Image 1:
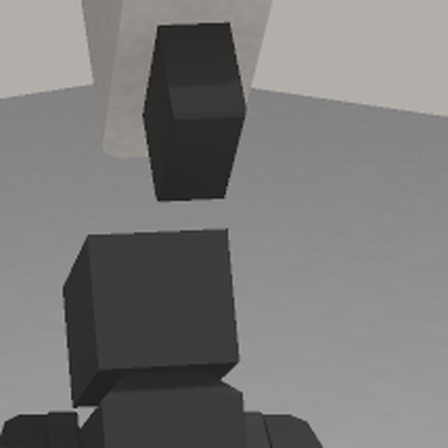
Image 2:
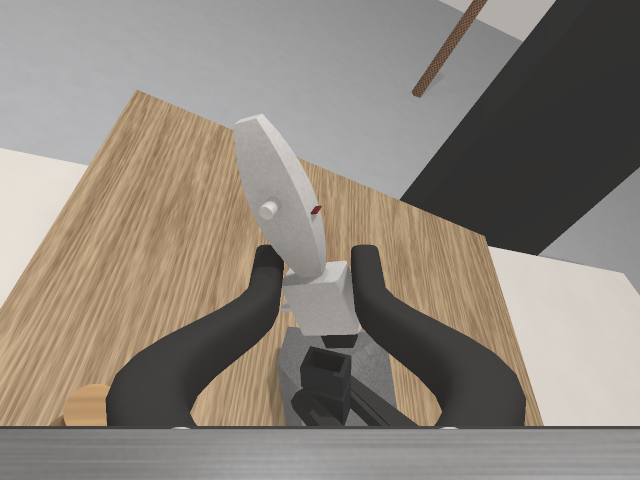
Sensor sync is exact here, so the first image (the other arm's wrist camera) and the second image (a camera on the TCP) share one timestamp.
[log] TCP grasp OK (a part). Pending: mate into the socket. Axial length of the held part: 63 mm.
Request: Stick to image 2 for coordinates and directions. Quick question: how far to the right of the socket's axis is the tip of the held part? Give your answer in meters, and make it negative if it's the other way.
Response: +0.0044
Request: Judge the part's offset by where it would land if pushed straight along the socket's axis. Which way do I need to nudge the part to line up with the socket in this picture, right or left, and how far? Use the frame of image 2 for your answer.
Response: Left, 4.4 mm
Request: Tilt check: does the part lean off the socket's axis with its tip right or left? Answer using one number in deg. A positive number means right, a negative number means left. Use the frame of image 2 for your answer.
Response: +18
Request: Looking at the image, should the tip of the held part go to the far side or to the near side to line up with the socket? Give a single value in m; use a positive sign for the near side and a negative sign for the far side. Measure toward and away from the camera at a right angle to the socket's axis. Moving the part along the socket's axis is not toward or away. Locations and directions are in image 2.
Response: +0.0021
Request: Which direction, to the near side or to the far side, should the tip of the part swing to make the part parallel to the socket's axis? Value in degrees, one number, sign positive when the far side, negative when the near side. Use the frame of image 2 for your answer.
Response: +6
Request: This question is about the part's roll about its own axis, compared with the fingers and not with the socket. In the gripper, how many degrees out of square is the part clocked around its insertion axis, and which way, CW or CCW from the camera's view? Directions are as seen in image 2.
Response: 21° CW
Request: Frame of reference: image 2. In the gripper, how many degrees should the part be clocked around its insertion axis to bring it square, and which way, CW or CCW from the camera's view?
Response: 21° CCW
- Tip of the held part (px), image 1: (200, 160)
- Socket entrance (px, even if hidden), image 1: (140, 259)
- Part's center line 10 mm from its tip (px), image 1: (176, 26)
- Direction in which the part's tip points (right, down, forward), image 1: [0.11, 0.90, -0.43]
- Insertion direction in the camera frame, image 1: [0.08, 0.99, -0.10]
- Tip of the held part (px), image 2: (342, 342)
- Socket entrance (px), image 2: (326, 361)
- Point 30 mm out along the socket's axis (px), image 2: (323, 272)
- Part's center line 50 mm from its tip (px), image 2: (270, 173)
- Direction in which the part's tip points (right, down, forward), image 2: [0.33, 0.83, 0.44]
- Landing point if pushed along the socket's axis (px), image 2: (342, 355)
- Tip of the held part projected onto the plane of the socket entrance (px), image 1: (207, 240)
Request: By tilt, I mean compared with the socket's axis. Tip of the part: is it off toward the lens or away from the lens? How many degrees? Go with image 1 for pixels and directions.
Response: Toward the lens, 19°
